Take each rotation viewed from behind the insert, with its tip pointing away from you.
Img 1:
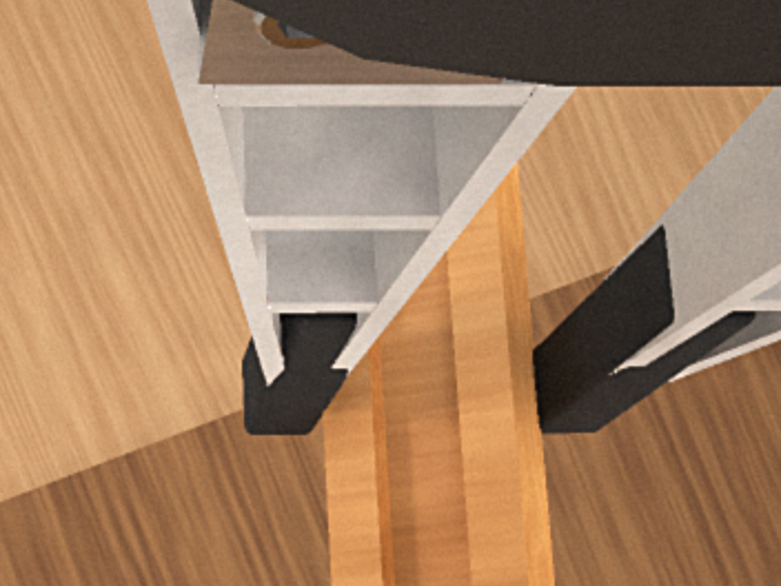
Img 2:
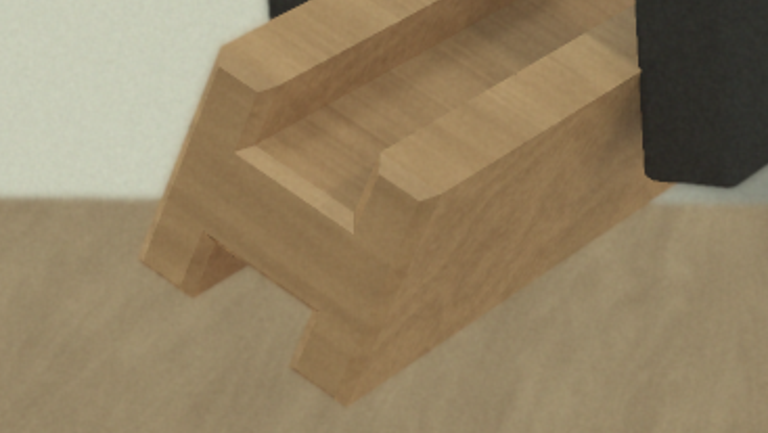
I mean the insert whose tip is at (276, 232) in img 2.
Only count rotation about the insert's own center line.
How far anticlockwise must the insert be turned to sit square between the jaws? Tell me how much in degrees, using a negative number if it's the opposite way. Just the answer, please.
-28
